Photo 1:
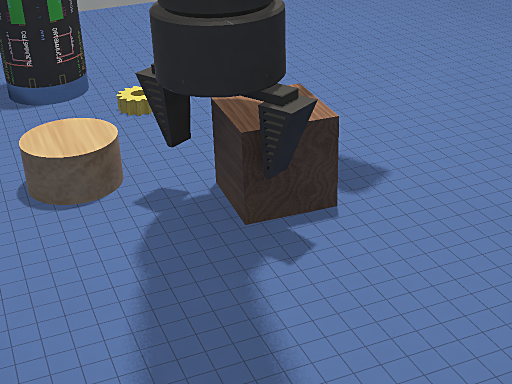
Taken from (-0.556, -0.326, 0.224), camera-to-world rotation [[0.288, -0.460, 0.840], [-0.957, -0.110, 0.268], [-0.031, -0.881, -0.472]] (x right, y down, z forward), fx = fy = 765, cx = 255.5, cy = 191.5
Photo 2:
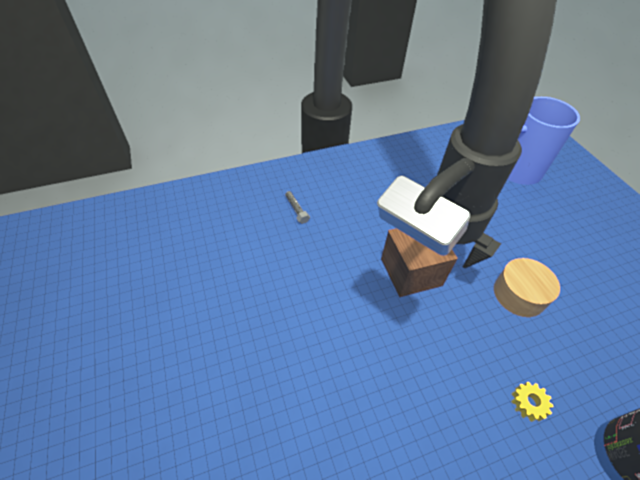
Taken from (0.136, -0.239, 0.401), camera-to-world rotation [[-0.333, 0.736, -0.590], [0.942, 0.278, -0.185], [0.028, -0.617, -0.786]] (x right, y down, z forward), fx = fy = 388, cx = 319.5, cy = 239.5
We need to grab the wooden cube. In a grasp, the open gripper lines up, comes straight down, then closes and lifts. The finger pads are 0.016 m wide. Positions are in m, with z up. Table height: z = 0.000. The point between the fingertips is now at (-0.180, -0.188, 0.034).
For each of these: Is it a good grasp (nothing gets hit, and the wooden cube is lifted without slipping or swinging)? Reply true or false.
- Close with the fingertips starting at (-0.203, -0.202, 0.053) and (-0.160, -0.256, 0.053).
true
